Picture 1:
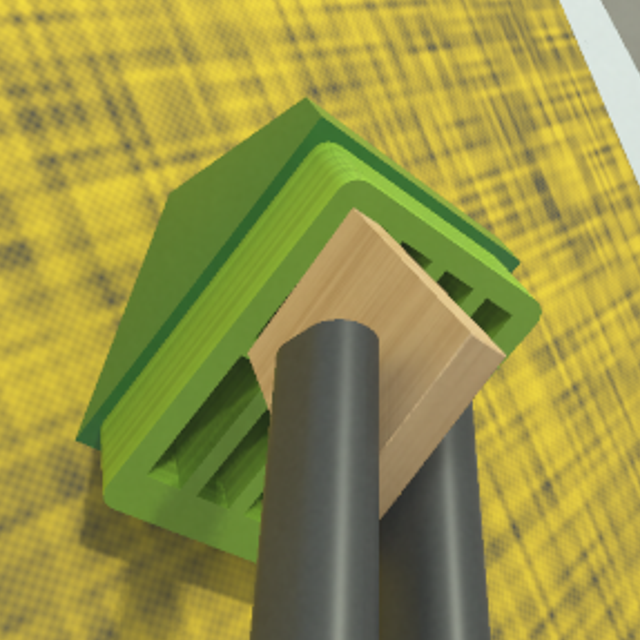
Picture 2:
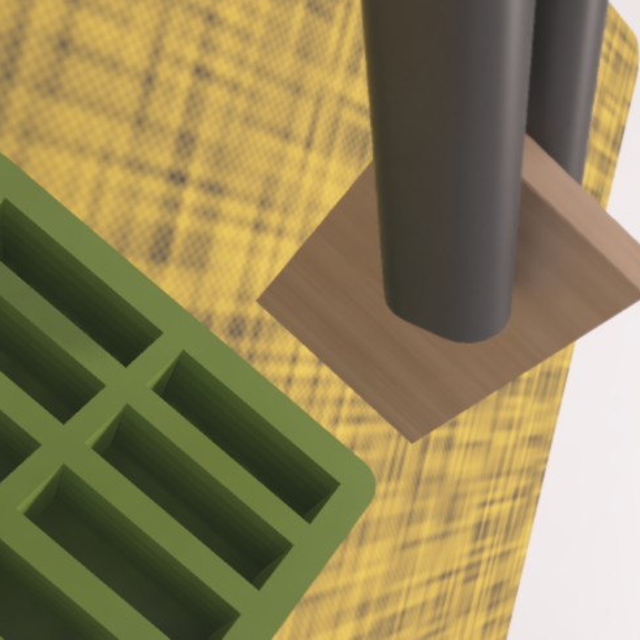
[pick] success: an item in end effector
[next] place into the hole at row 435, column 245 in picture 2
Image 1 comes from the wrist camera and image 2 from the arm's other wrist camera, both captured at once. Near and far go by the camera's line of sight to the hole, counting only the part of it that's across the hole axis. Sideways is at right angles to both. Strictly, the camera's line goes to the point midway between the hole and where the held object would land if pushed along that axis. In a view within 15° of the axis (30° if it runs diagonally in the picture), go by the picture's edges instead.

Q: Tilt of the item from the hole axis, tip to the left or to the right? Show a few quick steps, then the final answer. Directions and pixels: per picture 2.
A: Tip at (345, 360)
30 mm back along its center line: (460, 259)
If it were straight, that would be at (435, 254)
The difference has a component of 25.9 px to the right
At about 8.45 px/mm, that's 25.9 / 8.45 = 3.1 mm
Its tail end leans asin(3.1 / 30) = 6° that way, so its tip points to the left
Answer: left

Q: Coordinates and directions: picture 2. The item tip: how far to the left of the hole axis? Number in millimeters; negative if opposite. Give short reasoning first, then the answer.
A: Tip at (345, 360), hole at (245, 435)
Gap along the axis ≈ 17.5 mm
Pushed straight in, it lands at (306, 405)
Its miss has a component of 58.3 px to the right
Scale that way ≈ 6.65 px/mm
Offset = 58.3 / 6.65 = 8.8 mm
Answer: -8.8

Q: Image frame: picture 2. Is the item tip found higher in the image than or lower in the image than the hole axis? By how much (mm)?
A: higher, 6.2 mm
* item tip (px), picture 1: (313, 289)
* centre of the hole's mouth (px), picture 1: (320, 285)
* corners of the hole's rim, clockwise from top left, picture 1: (356, 209), (388, 231), (286, 357), (252, 340)
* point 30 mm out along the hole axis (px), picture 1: (367, 377)
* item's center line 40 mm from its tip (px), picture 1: (392, 416)
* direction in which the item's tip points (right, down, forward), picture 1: [-0.29, -0.35, 0.89]
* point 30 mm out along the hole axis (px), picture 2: (307, 354)
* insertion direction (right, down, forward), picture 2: [-0.41, 0.47, 0.78]
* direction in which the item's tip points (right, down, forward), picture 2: [-0.50, 0.45, 0.74]
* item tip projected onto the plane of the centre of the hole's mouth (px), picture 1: (290, 242)
